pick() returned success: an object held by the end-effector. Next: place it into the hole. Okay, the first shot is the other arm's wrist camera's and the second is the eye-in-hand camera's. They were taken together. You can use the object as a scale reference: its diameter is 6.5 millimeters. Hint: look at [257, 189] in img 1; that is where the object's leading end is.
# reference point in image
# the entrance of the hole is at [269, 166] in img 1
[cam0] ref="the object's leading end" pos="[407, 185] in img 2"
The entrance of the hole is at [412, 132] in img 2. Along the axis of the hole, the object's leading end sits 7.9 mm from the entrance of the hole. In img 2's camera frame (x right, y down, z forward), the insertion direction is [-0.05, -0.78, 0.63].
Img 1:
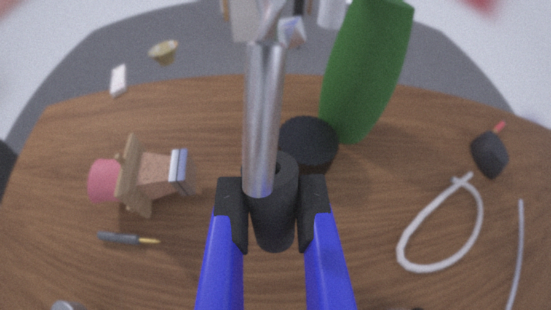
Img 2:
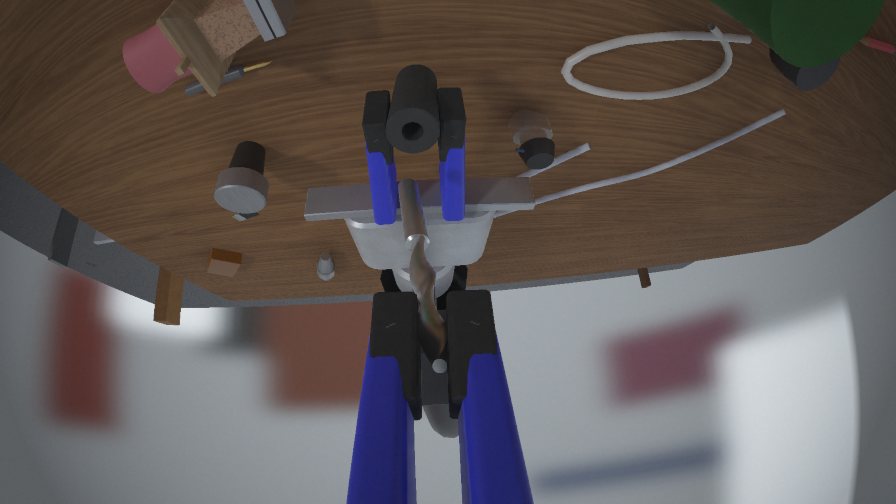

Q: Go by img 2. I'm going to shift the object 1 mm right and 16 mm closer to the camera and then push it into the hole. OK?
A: No. Swing the object's back end 7 degrees left and 8 degrees farther from the camera, pivoting on its leading end. Then make that move, and guide it straight in.

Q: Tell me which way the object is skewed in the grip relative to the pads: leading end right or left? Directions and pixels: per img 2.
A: left
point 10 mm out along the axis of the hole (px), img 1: [267, 138]
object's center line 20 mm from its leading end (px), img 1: [263, 96]
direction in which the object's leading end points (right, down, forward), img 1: [-0.09, 0.85, 0.52]
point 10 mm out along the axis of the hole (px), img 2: [411, 149]
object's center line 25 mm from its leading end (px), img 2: [415, 234]
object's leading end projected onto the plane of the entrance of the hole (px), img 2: [408, 171]
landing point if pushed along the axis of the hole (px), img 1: [260, 211]
